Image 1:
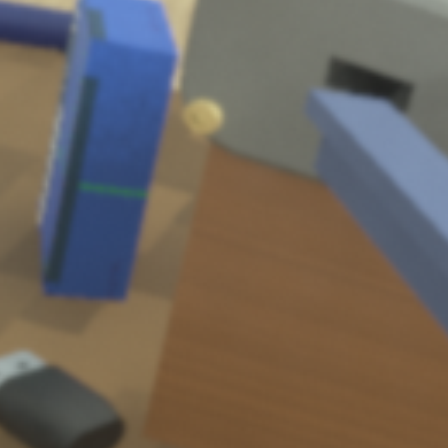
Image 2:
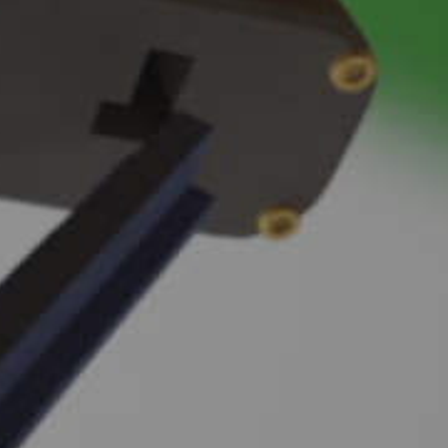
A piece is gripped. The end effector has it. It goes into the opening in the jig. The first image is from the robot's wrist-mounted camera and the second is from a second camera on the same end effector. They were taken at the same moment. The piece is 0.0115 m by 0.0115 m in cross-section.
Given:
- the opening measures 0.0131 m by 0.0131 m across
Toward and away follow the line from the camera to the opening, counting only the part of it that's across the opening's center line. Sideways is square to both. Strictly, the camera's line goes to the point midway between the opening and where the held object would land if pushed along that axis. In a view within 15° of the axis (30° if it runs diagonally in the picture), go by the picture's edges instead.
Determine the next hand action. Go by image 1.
Swing the piece's back end 31 degrees to the left and 9 degrees toward the top of the picture, pivoting on its leading end. Then slide it straight in.
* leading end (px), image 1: (338, 133)
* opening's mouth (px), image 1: (362, 109)
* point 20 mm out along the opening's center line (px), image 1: (329, 146)
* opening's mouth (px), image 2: (155, 98)
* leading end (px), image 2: (179, 158)
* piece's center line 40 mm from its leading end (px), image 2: (30, 320)
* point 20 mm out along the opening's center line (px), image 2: (189, 187)
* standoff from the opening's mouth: 13.8 mm
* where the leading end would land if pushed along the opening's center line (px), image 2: (157, 99)
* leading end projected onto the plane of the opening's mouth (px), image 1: (360, 108)
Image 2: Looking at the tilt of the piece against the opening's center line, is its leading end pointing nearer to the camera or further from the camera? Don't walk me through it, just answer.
further
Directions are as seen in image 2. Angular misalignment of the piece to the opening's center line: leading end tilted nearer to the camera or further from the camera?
further
